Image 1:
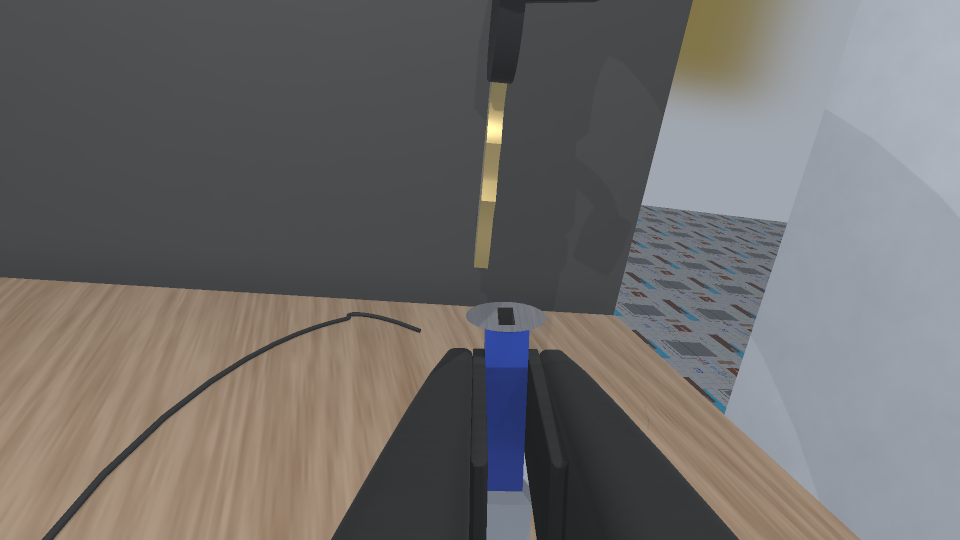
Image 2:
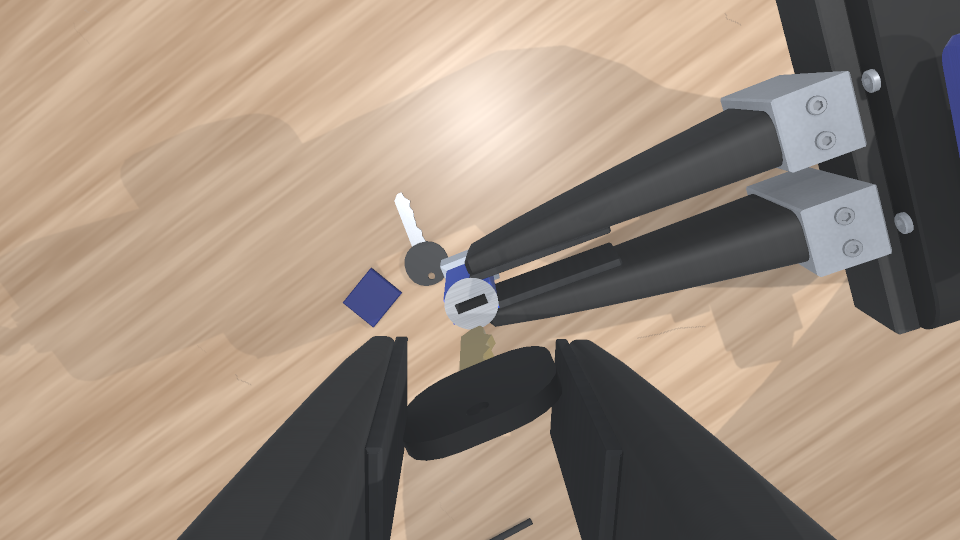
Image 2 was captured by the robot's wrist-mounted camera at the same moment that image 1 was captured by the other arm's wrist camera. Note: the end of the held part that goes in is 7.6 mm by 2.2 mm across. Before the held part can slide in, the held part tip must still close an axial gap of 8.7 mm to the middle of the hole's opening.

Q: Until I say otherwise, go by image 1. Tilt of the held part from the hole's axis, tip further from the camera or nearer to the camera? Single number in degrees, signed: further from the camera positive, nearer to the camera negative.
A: 1

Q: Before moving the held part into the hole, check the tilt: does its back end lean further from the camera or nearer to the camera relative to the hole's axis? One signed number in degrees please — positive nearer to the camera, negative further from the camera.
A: 1

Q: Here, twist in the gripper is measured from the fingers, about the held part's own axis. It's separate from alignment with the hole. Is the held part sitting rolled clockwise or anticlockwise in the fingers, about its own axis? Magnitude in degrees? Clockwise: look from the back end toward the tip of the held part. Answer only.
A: 25° anticlockwise

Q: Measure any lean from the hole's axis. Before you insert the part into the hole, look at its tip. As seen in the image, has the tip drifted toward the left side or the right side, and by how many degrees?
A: The left side, 4 degrees

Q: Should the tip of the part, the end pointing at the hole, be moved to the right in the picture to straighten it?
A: Yes

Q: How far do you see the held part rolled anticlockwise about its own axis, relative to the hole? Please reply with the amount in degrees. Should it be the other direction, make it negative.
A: 1

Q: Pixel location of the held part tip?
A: (480, 265)

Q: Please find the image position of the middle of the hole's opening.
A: (506, 316)

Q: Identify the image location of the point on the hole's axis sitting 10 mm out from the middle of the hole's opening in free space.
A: (507, 259)

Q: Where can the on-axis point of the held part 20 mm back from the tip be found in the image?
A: (492, 143)

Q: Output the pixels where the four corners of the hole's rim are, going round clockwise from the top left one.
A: (497, 307), (512, 307), (515, 325), (498, 325)

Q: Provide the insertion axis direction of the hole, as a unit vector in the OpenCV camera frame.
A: [-0.02, 0.95, 0.30]

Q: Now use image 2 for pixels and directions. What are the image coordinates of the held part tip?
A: (477, 331)

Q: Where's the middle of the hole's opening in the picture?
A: (471, 303)

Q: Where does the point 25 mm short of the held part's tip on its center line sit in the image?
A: (479, 364)

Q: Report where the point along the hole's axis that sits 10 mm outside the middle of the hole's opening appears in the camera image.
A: (471, 316)

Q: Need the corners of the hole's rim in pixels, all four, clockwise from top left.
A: (454, 304), (484, 293), (488, 302), (458, 314)

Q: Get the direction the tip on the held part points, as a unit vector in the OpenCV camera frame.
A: [-0.02, -0.17, 0.99]

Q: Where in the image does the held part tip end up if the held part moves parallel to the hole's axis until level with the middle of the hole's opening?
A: (476, 319)

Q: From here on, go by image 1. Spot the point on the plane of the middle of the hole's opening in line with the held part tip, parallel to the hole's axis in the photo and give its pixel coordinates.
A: (479, 315)
